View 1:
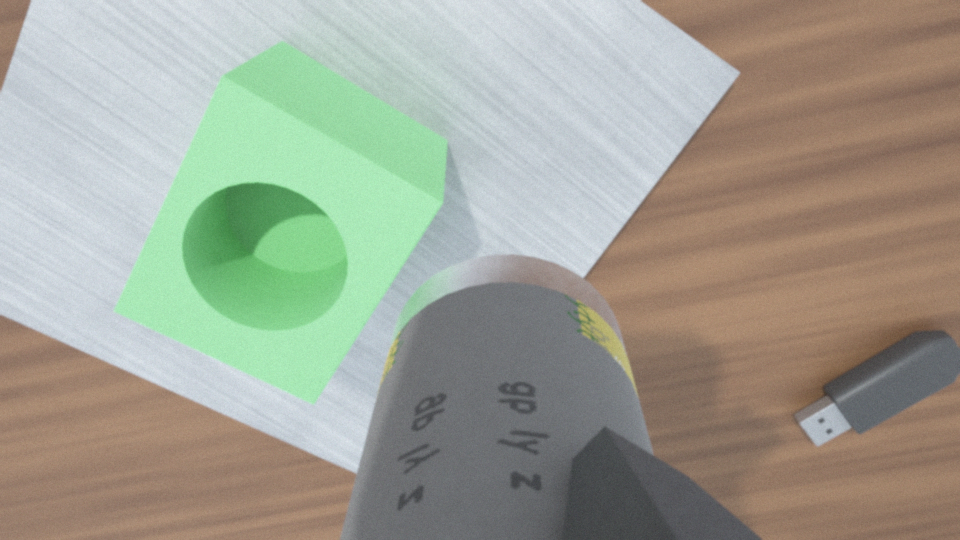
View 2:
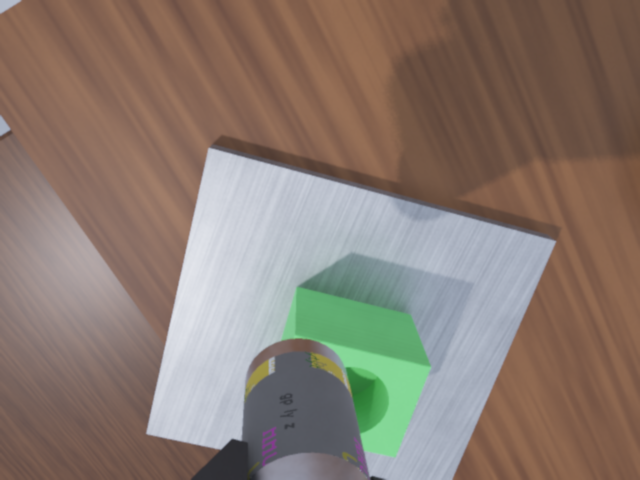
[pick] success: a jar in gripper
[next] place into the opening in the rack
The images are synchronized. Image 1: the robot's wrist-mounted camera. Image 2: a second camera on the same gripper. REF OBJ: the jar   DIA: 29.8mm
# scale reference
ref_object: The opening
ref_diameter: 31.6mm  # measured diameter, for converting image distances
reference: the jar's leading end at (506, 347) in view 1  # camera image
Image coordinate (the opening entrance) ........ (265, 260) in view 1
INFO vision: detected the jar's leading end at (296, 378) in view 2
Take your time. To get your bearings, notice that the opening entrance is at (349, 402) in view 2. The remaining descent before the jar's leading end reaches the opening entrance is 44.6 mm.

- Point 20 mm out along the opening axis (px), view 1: (235, 310)
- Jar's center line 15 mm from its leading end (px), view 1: (506, 423)
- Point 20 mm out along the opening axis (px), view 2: (353, 435)
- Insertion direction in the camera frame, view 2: [-0.03, -0.33, 0.94]
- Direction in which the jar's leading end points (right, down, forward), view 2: [-0.09, -0.37, 0.93]
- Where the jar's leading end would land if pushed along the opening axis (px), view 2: (297, 310)
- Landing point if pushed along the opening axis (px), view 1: (492, 222)

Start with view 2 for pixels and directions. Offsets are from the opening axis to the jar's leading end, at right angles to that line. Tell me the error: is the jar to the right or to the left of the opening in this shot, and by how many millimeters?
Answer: To the left, 17.2 millimeters

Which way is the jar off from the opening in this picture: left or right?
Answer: left

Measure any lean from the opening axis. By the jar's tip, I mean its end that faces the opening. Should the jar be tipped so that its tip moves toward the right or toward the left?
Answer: Its tip should move toward the right.

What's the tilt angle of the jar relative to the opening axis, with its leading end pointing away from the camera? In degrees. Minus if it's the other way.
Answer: -3

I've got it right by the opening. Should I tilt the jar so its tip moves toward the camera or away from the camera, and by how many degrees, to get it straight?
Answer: Tip away from the camera, 3°

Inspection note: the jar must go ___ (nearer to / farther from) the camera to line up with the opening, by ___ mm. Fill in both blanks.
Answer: Farther from, 41.0 mm

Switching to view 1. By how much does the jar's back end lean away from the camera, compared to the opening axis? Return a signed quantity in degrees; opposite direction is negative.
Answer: 3

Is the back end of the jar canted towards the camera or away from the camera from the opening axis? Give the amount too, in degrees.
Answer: 3° away

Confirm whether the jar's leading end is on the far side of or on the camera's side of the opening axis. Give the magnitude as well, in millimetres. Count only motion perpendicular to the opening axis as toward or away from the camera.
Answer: 20.3 mm to the camera's side
